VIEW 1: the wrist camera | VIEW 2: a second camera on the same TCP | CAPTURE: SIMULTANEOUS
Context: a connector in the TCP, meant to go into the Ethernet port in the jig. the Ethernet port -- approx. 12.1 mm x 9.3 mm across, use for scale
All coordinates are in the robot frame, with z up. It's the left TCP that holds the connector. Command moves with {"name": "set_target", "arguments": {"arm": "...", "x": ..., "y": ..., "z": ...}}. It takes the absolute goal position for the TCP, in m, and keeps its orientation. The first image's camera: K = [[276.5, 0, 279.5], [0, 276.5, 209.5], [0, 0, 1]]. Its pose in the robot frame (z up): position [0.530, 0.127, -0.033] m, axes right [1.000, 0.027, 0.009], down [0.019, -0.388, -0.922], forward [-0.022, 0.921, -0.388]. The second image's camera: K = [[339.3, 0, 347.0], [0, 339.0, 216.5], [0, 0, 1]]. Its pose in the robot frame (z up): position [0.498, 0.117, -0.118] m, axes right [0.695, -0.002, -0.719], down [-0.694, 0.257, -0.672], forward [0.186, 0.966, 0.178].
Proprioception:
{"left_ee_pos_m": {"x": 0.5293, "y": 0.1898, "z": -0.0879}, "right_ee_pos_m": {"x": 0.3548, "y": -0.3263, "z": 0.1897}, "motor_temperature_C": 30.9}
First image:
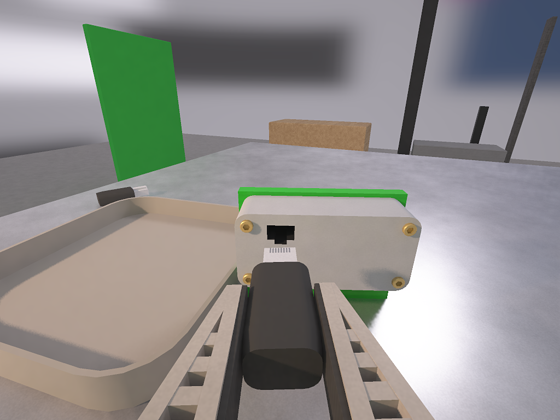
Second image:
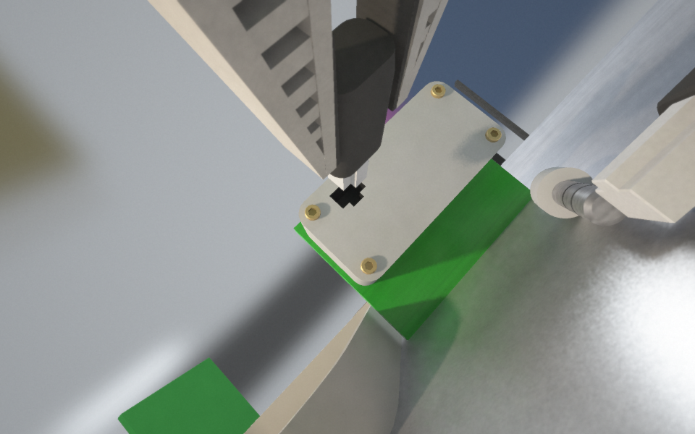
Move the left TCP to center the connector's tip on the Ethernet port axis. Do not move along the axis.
{"name": "set_target", "arguments": {"arm": "left", "x": 0.5291, "y": 0.1898, "z": -0.0879}}

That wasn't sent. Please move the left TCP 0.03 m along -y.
{"name": "set_target", "arguments": {"arm": "left", "x": 0.5293, "y": 0.1598, "z": -0.0879}}
